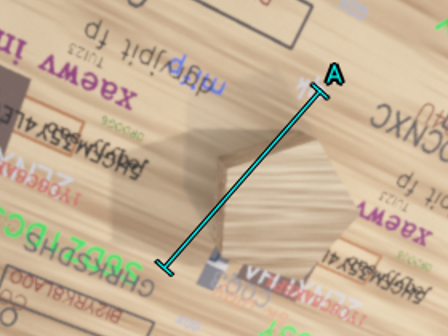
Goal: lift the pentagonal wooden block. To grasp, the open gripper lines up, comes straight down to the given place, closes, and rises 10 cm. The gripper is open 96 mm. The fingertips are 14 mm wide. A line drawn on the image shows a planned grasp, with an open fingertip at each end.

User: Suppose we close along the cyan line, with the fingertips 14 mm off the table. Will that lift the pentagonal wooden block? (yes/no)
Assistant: no
